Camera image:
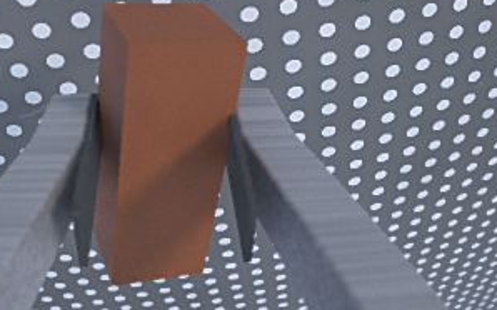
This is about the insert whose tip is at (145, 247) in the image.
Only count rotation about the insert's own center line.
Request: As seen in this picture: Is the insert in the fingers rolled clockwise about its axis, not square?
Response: no
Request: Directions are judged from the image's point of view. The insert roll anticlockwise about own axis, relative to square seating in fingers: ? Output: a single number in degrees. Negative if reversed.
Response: +16
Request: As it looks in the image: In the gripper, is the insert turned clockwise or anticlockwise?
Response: anticlockwise
